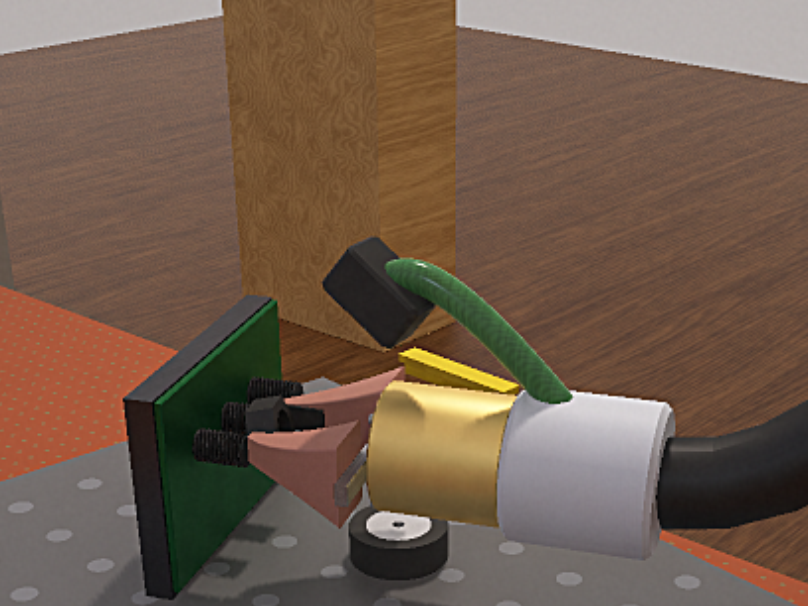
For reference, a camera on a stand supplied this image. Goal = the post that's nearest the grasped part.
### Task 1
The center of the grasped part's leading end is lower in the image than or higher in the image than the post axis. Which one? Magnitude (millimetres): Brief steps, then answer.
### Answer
Leading end at [256, 431], post at [247, 451]
Gap along the axis ≈ 5.3 mm
Pushed straight on, it lands at [246, 430]
Its miss has a component of 20.3 px up in the image
Scale that way ≈ 2.18 px/mm
Offset = 20.3 / 2.18 = 9.3 mm
=> Higher, 9.3 mm
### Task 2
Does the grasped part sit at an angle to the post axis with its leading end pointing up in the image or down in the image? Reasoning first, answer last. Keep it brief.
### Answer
Leading end at [256, 431]
10 mm back along its center line: [277, 428]
If it were straight, that would be at [277, 434]
The difference has a component of 5.9 px up in the image
At about 2.2 px/mm, that's 5.9 / 2.2 = 2.7 mm
Its back end leans asin(2.7 / 10) = 16° that way, so its leading end points down in the image
=> Down
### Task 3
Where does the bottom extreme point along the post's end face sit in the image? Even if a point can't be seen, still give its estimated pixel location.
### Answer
[246, 466]
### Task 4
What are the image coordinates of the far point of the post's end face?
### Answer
[253, 451]
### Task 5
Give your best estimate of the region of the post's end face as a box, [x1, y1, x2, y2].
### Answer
[241, 435, 254, 466]
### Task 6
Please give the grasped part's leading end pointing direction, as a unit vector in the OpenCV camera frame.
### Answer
[-0.97, 0.13, 0.22]
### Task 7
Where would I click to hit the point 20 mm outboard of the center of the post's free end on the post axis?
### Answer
[288, 456]
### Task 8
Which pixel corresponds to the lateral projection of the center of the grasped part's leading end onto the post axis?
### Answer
[258, 452]
